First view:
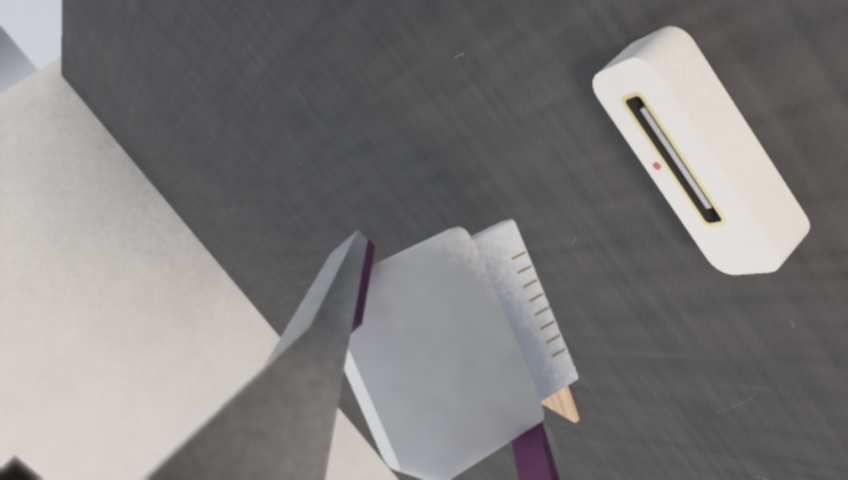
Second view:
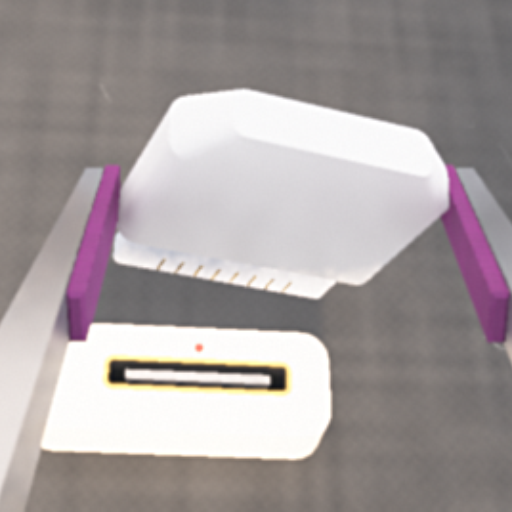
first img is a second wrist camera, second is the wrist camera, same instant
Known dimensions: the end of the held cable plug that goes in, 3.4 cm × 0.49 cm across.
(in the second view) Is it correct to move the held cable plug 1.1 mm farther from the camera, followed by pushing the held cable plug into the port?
No. Swing the held cable plug's back end 16° left, pivoting on its leading end. Then make that move, and push it straight in.
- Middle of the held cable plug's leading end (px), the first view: (540, 299)
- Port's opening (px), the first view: (674, 161)
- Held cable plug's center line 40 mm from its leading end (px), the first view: (367, 395)
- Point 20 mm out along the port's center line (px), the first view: (619, 216)
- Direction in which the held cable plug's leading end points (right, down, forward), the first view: [0.82, -0.38, 0.43]
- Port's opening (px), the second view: (198, 375)
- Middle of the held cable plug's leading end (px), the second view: (220, 266)
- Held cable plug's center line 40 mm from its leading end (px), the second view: (331, 136)
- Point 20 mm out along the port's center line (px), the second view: (206, 331)
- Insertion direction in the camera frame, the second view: [-0.11, 0.62, 0.78]
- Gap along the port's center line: 46.9 mm
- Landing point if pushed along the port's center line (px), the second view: (198, 381)
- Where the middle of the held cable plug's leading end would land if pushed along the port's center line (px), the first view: (677, 160)
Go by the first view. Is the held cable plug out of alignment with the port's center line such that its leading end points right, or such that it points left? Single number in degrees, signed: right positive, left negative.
14
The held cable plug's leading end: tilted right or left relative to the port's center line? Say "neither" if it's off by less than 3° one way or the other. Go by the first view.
Right
